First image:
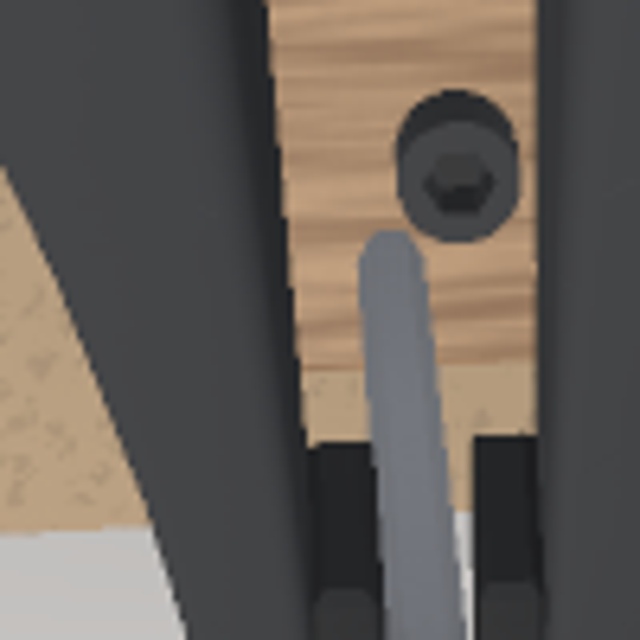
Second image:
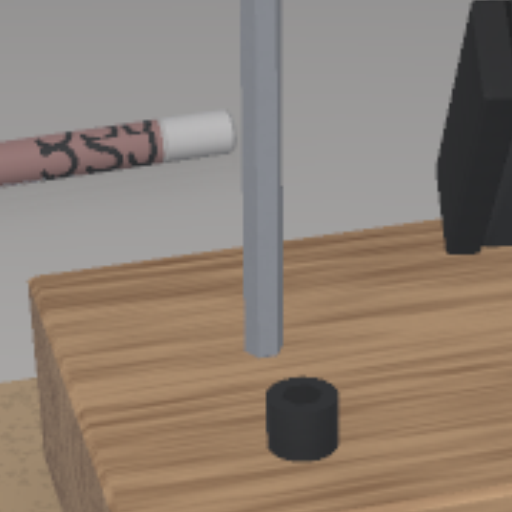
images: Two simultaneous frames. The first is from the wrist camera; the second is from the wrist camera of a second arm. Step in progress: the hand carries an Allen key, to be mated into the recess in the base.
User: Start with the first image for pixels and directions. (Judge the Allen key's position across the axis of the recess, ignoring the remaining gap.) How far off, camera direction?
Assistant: 1.4 mm too far from the camera.
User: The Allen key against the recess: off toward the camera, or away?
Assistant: away
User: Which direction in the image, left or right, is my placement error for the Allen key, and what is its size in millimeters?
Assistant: Left, 4.0 mm
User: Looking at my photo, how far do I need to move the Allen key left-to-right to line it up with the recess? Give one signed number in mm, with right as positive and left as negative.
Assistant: +4.0 mm
